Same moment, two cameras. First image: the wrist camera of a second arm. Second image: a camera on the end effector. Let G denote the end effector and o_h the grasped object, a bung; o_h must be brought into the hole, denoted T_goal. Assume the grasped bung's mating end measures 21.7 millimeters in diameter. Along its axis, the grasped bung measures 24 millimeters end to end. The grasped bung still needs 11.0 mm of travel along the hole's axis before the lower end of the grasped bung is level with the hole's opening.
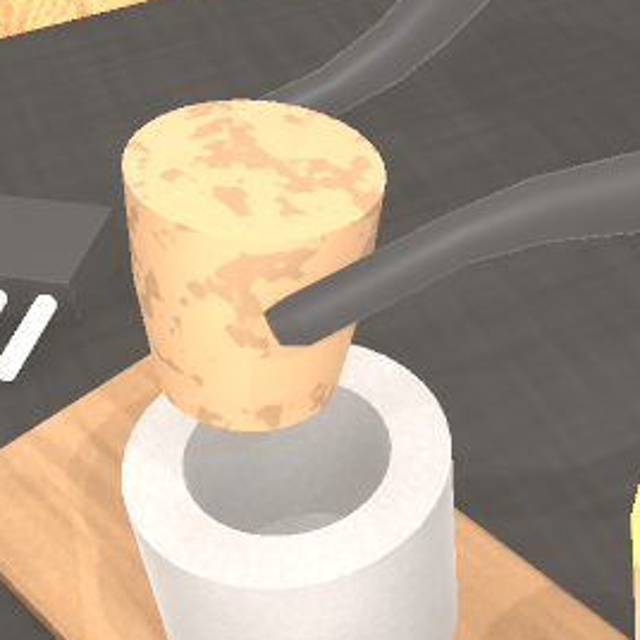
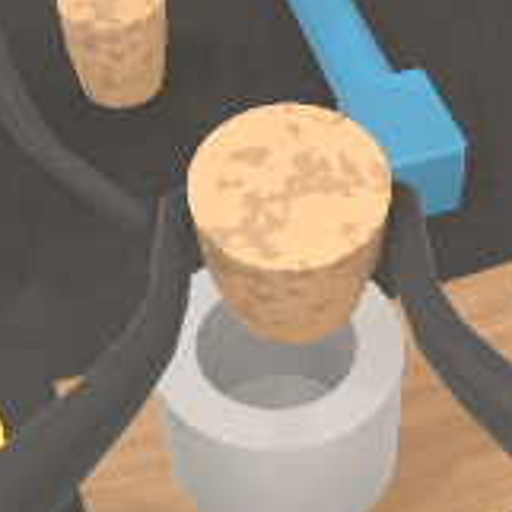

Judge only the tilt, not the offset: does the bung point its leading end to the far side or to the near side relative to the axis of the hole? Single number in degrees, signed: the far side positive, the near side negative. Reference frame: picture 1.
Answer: -3
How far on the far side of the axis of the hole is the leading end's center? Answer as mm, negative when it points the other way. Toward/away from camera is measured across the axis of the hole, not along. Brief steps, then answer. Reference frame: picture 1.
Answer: Picture 1: leading end at (248, 369), hole at (287, 453)
Picture 2: leading end at (292, 283), hole at (275, 343)
Let g be the gap along the axis, d the offset away from picture 1's camera, and s the offset to the right in picture 1
s ≈ -2.3 mm
In picture 1 it looks 8.8 mm out along the axis: 0.67 g + 0.74 d + 0.01 s = 8.8
In picture 2 it looks 2.5 mm across the axis (right is positive): 0.95 d - 0.3 s = 2.5
Solving: g = 11.1 mm, d = 1.9 mm
=> +1.9
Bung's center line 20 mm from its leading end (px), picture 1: (254, 199)
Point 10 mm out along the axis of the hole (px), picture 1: (275, 386)
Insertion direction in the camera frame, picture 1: [0.03, 0.69, 0.72]
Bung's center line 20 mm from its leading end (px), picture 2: (289, 199)
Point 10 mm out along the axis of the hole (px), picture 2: (273, 298)
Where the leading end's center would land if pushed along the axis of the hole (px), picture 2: (293, 333)
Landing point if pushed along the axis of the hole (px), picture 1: (262, 443)
